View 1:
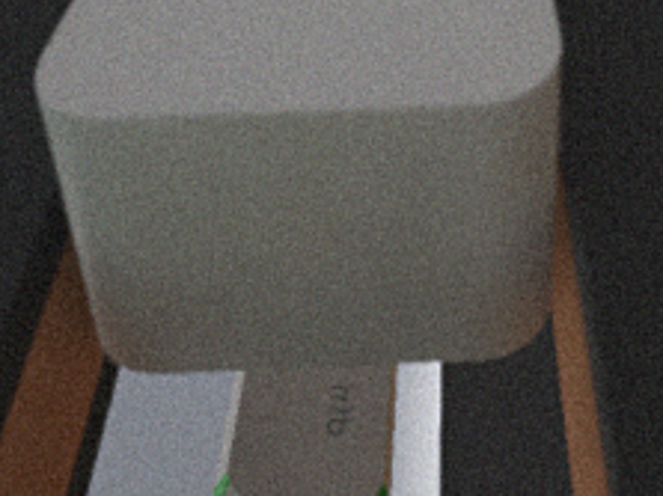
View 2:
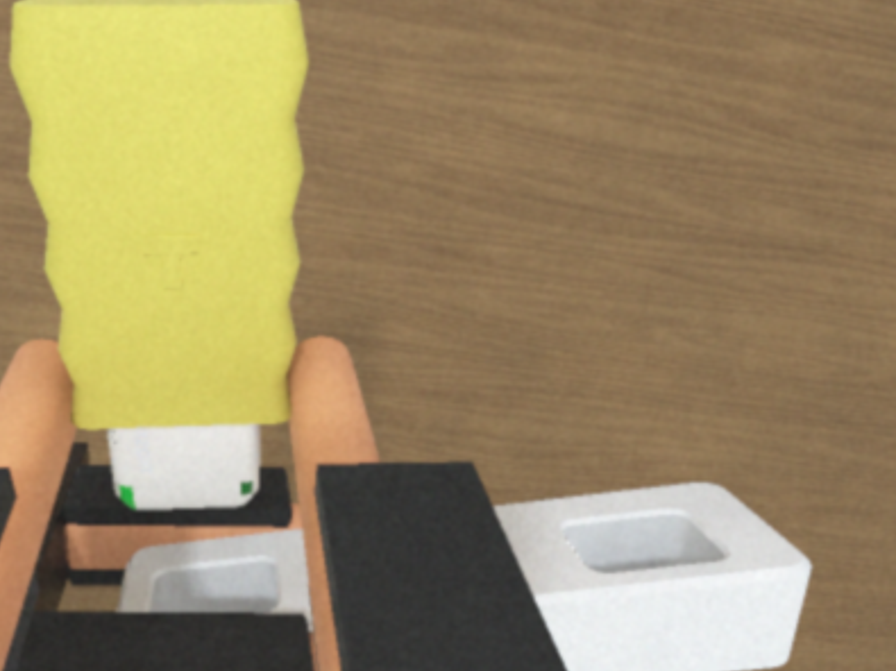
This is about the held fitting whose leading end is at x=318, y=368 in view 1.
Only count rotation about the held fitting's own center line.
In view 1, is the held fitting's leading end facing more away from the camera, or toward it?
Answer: toward
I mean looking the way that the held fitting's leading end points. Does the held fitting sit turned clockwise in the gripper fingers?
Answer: no
